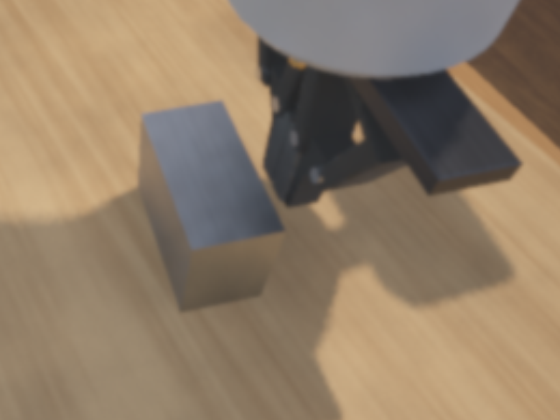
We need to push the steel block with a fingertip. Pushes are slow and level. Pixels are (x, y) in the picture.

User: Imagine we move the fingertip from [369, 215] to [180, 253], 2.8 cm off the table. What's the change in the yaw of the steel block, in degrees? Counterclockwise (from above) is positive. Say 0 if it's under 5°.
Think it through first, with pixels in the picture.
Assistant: In the picture, it goes mostly left.
The center of mass is at [201, 205]. Projected to the push's height, it's at [205, 184].
The push's line passes below the center of mass.
Pushing left, below the center of mass, turns it clockwise.
Answer: -56
